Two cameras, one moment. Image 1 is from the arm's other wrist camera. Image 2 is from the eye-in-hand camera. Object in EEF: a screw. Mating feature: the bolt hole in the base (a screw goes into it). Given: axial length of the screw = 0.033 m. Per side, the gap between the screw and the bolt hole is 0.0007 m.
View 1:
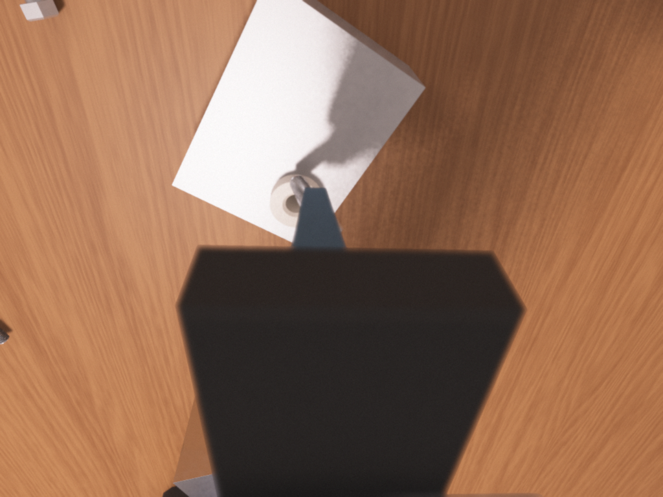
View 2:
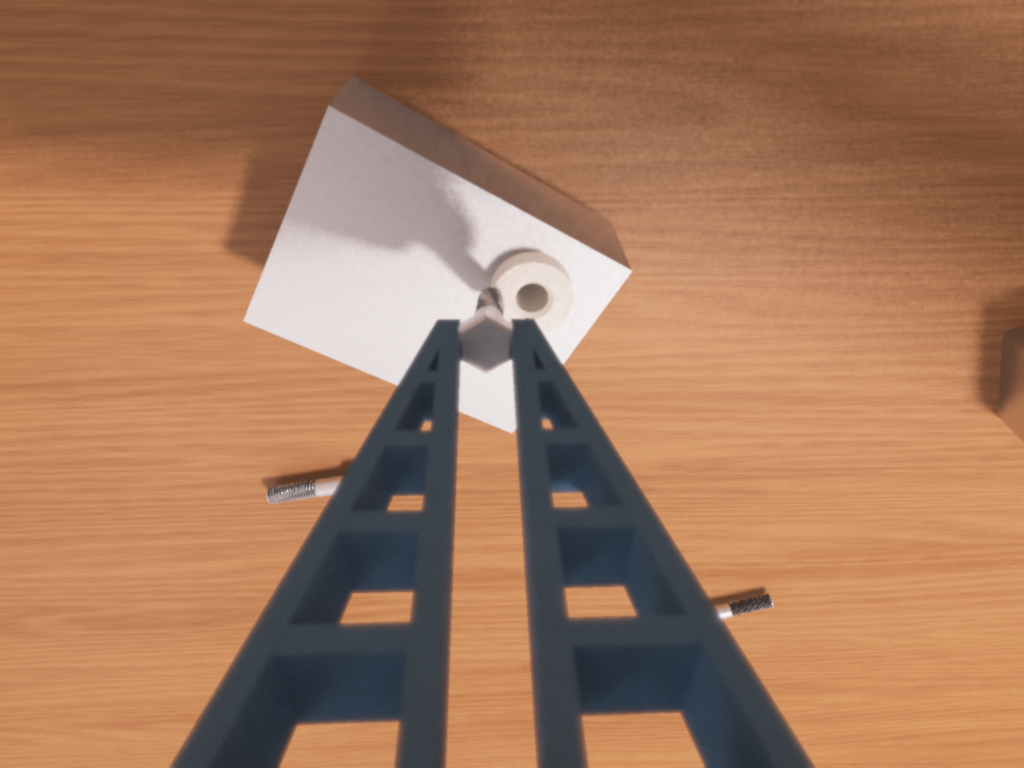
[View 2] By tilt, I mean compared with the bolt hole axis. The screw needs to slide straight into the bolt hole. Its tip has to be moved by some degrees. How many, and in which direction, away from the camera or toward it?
14.7 degrees, toward the camera.
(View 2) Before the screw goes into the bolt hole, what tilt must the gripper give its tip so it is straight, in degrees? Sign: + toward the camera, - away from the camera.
+14.7°
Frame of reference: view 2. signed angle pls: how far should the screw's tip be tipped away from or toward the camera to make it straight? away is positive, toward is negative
-14.7°
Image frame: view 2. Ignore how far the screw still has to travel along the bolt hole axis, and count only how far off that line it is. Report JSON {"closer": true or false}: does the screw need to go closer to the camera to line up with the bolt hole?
{"closer": false}
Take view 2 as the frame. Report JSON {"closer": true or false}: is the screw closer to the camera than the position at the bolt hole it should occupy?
{"closer": true}
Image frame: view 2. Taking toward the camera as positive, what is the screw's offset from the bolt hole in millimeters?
1.4 mm
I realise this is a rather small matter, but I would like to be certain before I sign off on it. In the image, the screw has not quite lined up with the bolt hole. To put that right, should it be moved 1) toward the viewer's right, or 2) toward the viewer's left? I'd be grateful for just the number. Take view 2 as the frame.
1
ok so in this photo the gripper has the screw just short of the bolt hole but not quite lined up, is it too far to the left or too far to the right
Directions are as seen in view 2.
too far to the left
